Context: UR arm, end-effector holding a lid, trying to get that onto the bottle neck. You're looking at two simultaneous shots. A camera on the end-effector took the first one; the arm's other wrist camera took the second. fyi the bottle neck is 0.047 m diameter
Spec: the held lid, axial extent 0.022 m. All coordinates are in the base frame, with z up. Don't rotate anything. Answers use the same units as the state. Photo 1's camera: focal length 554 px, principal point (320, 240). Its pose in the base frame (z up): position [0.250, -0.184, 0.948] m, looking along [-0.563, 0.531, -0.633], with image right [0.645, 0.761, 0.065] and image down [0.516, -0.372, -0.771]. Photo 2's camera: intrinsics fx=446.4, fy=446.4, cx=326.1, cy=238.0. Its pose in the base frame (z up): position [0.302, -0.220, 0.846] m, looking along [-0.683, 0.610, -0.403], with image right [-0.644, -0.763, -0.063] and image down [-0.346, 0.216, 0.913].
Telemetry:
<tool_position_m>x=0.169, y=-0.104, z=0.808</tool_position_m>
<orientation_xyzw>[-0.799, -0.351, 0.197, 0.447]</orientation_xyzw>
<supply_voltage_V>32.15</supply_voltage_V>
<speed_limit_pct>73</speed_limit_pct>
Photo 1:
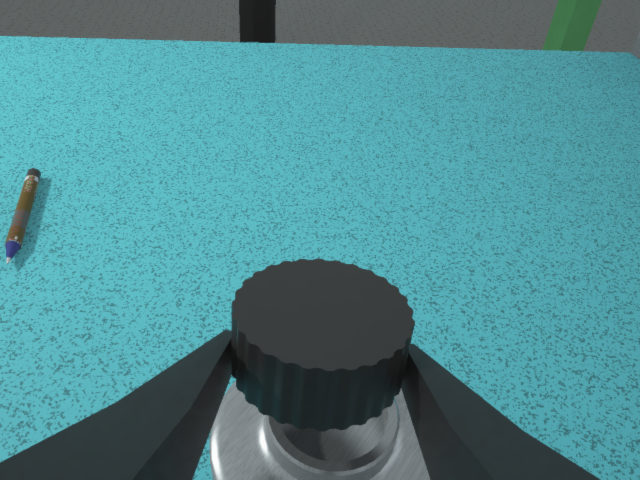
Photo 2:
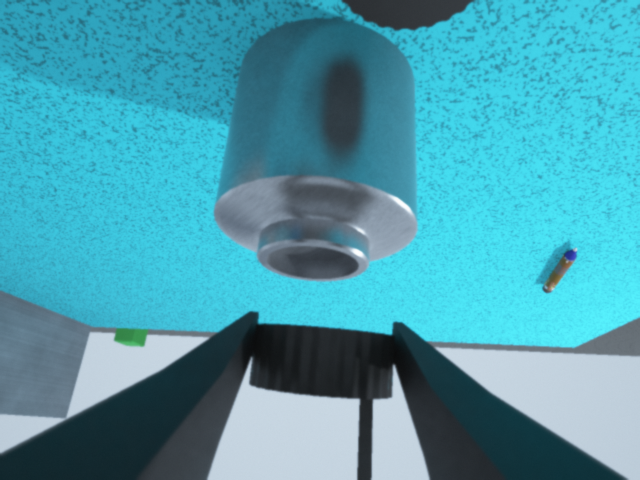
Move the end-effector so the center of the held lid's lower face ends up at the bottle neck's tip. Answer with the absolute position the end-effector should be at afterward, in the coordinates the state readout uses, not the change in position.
x=0.172, y=-0.097, z=0.780
